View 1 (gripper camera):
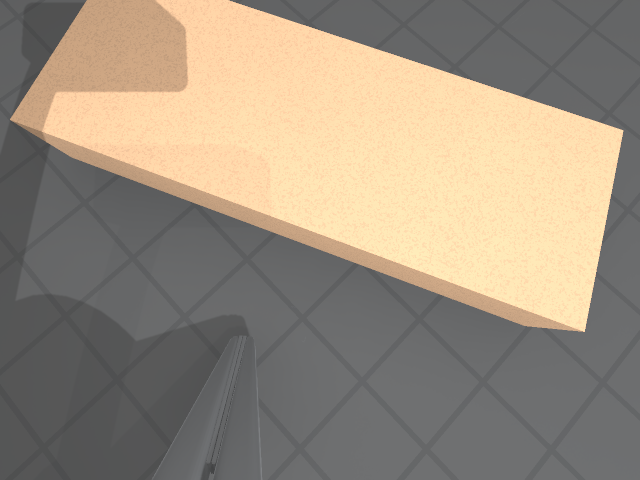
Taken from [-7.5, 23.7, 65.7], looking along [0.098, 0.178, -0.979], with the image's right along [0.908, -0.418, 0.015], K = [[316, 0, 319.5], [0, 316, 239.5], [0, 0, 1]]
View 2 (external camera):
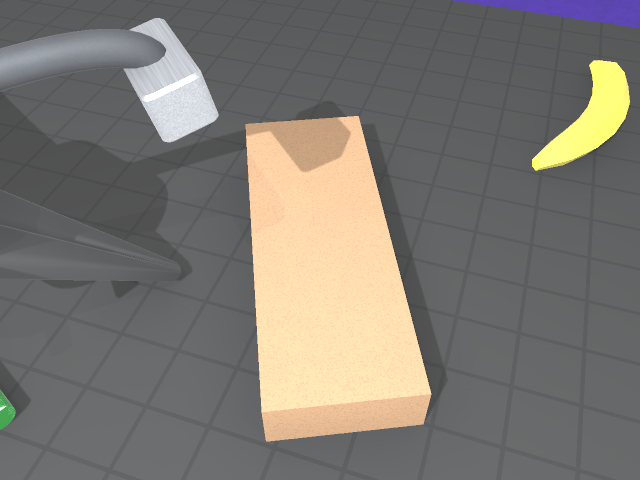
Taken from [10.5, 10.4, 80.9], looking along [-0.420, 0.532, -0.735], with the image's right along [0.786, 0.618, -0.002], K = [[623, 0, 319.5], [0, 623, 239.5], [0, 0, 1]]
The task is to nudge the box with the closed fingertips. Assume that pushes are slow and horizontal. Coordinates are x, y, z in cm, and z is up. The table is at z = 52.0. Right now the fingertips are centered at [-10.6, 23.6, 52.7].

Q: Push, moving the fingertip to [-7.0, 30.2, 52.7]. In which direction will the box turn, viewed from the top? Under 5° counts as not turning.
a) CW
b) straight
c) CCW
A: a

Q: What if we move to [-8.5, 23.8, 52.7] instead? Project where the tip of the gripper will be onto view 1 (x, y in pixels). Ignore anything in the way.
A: [292, 313]

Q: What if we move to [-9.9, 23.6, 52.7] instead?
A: [260, 333]

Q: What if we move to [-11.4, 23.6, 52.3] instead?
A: [228, 348]
